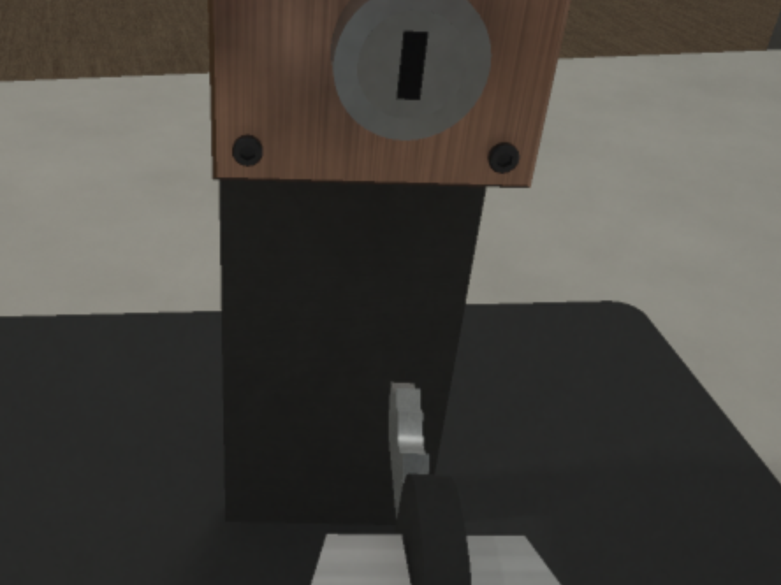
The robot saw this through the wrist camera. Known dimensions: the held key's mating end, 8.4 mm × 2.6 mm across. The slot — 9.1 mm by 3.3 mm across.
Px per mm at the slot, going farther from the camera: 7.4
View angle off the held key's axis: 38.2°
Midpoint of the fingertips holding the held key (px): (418, 563)
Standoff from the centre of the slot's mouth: 32 mm
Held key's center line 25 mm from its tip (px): (421, 557)
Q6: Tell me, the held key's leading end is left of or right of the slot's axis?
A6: Left
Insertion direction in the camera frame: [0.00, -0.56, 0.83]
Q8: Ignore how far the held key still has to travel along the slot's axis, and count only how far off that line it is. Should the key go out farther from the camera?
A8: No
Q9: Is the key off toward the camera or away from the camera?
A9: away from the camera
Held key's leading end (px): (401, 391)
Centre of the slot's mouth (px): (411, 66)
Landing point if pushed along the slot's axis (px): (377, 254)
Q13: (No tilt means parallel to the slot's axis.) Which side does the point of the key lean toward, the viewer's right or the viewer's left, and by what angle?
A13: The viewer's right, 1.8°
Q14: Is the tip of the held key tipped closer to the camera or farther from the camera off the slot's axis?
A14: Farther
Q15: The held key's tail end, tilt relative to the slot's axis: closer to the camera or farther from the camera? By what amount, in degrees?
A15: Closer, 2.3°
